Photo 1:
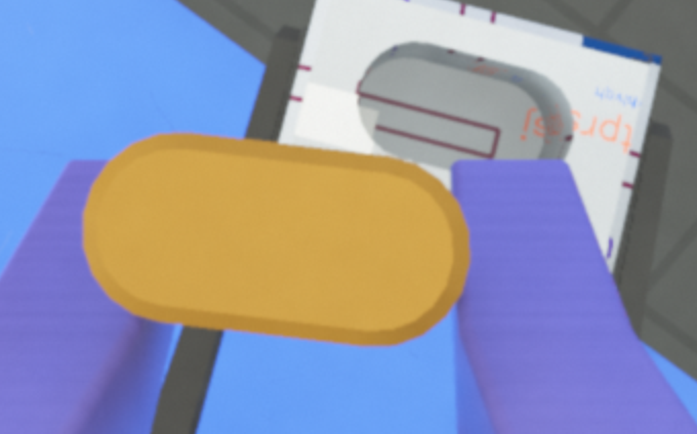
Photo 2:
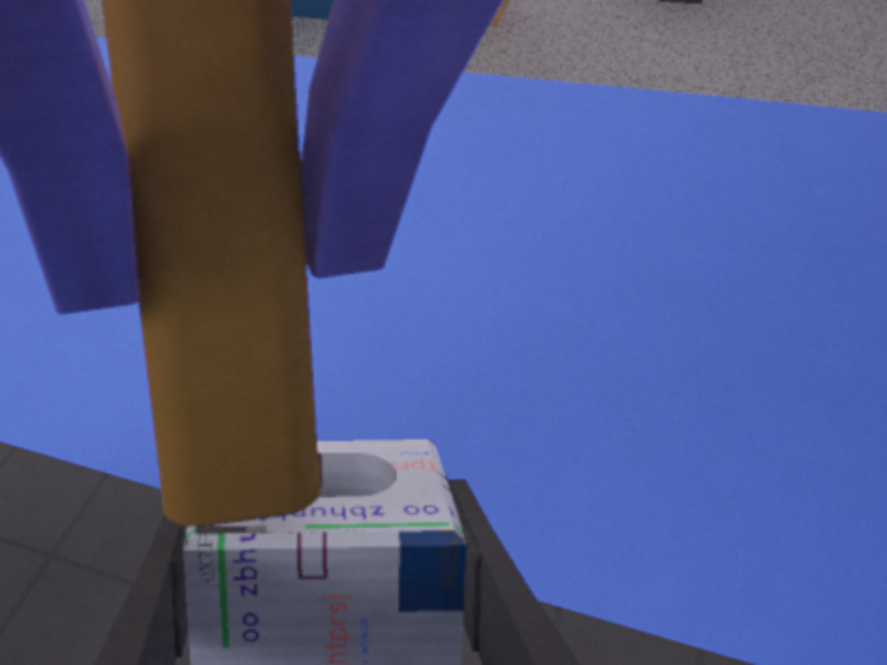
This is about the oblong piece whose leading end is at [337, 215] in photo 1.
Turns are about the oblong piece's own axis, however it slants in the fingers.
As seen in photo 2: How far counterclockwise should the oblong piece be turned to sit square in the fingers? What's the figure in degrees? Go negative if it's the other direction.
+7
